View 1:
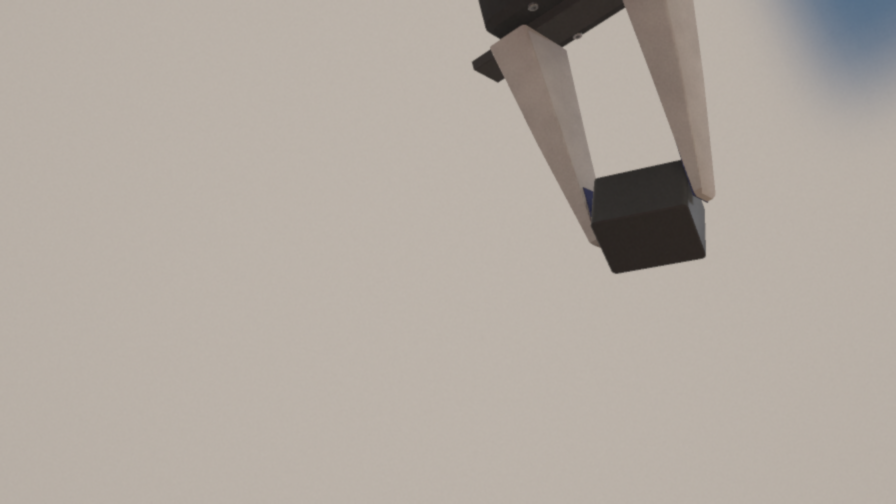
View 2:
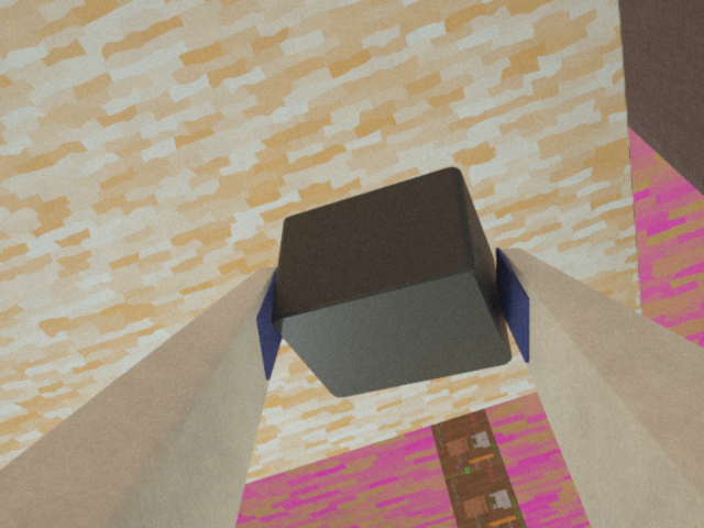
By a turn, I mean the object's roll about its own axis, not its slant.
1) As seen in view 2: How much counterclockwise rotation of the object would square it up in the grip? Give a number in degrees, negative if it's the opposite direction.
-18
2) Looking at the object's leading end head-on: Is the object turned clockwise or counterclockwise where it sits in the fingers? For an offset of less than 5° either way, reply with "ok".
clockwise
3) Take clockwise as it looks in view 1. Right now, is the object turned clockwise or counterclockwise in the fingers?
clockwise
